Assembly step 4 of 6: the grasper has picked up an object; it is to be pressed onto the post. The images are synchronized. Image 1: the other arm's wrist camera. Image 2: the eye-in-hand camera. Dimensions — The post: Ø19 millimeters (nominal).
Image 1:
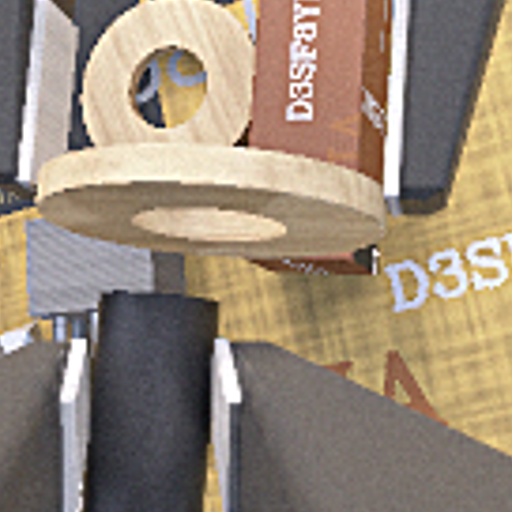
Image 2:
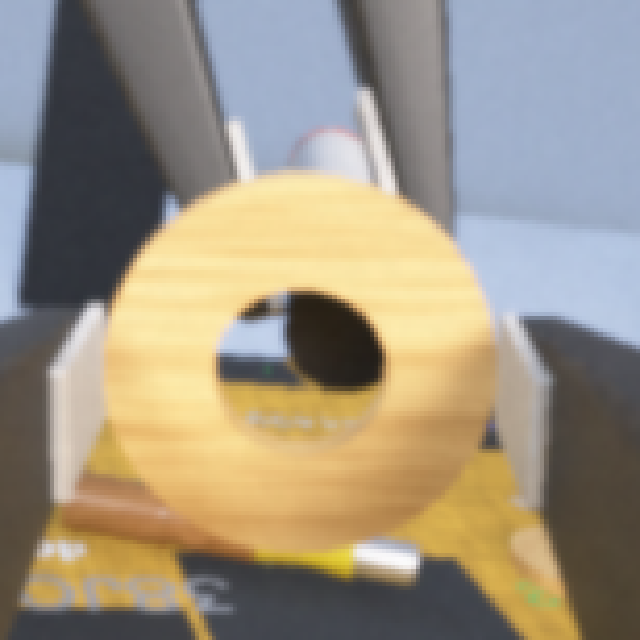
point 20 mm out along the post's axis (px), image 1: [170, 172]
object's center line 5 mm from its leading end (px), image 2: [301, 371]
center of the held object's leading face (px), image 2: [300, 359]
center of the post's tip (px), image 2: [346, 332]
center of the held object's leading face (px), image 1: [209, 225]
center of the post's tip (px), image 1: [160, 298]

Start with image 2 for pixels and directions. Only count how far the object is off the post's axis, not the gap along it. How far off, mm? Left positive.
6.8 mm
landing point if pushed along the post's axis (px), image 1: [203, 301]
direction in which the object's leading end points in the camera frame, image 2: [-0.02, -0.23, 0.97]
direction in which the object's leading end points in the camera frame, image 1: [-0.08, 0.98, -0.16]

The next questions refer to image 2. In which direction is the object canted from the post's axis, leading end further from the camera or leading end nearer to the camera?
nearer

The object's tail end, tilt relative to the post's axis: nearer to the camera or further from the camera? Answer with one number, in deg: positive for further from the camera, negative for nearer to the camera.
2
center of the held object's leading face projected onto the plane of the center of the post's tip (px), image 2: [301, 336]
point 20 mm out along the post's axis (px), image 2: [350, 373]
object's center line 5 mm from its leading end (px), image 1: [211, 194]

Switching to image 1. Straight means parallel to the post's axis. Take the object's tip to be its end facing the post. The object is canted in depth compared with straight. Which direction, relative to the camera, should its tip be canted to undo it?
Away from the camera

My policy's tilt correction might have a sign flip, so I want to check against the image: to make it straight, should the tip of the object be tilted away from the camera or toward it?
The tip should be tilted away from the camera.
